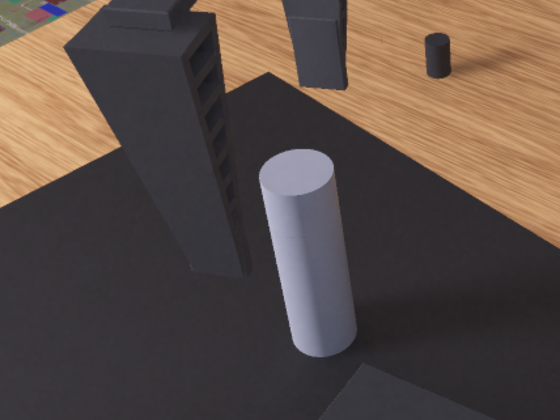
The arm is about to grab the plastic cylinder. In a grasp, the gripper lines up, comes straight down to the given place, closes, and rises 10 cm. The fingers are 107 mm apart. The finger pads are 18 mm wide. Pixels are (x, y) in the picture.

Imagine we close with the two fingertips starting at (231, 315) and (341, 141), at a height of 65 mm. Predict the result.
It's held firmly, and lifts cleanly.
